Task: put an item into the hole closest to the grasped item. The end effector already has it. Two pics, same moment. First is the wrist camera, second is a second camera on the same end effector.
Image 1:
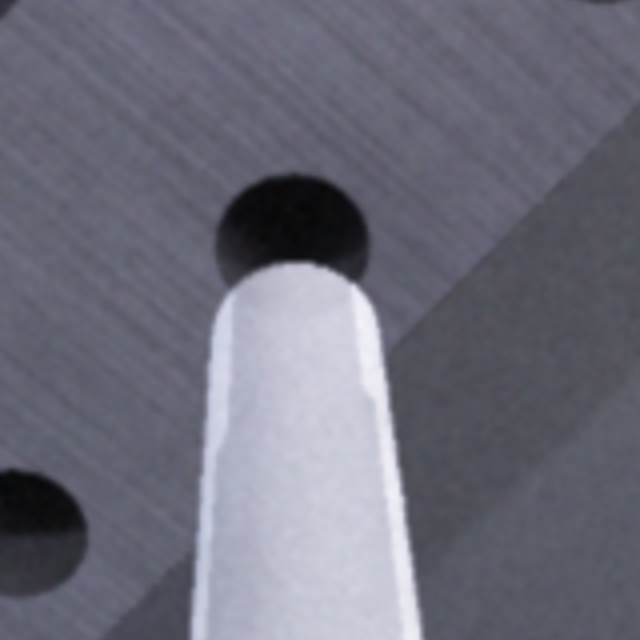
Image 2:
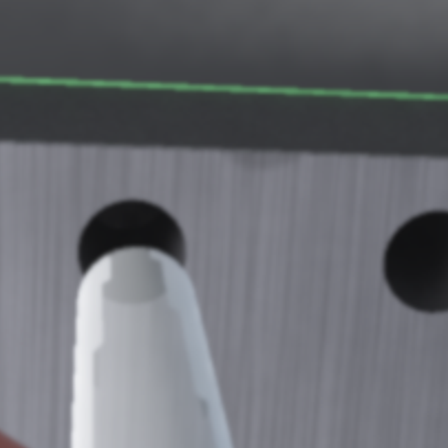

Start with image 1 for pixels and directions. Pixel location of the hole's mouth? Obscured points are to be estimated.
(292, 247)
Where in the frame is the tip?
(295, 335)
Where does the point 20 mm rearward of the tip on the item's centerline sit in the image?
(299, 455)
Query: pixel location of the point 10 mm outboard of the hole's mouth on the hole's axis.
(294, 290)
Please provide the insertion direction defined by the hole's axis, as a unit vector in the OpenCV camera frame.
[-0.02, -0.37, 0.93]
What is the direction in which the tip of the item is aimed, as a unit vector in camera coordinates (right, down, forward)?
[-0.02, -0.37, 0.93]
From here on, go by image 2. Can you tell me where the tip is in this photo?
(136, 301)
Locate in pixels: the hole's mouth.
(132, 252)
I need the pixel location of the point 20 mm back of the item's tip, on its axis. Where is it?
(143, 366)
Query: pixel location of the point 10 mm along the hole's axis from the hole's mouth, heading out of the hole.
(134, 275)
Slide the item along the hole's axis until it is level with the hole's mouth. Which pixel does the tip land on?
(131, 252)
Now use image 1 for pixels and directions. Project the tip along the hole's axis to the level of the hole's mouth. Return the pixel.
(292, 246)
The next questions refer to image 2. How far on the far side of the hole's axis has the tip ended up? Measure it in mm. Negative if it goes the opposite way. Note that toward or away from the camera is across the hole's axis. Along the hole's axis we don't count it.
+0.1
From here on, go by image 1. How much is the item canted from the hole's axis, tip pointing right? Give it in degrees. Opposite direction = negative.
0
